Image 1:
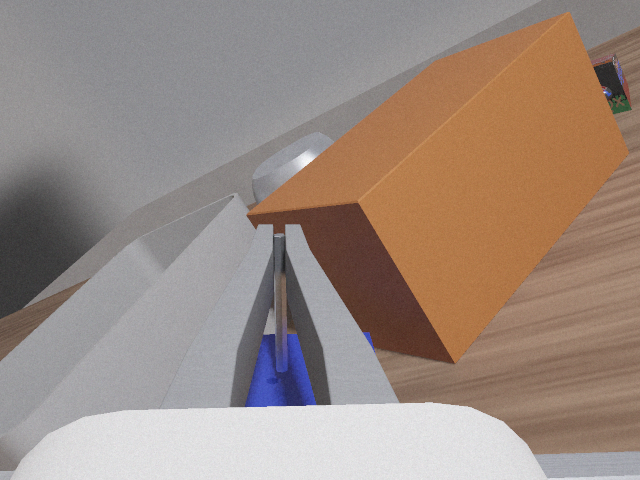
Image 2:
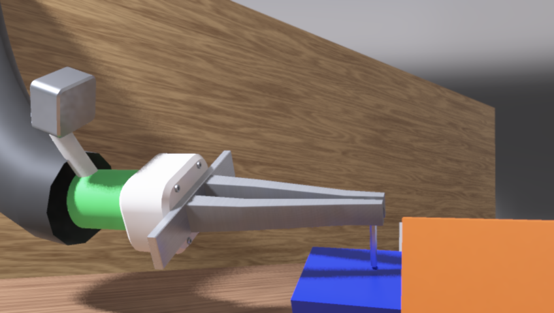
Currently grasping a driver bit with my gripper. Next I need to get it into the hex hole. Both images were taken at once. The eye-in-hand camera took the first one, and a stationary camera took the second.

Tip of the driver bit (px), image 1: (281, 370)
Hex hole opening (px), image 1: (272, 380)
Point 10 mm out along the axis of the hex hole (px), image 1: (272, 355)
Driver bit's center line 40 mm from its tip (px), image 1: (279, 258)
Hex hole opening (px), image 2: (375, 267)
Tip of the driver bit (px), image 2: (373, 265)
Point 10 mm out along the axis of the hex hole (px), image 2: (374, 255)
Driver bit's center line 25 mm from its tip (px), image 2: (373, 232)
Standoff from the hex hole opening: 4.2 mm
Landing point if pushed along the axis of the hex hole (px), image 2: (374, 270)
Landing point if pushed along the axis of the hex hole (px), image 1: (281, 381)
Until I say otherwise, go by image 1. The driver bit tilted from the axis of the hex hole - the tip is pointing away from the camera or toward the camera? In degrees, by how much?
Toward, 2.7 degrees
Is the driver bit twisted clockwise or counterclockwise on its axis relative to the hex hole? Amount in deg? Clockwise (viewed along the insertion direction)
Hard to tell from this view: probably between 6.0 degrees clockwise and 30.0 degrees counterclockwise. A closer look or another angle would help.
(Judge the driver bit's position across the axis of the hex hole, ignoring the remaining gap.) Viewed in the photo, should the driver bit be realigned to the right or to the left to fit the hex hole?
Left
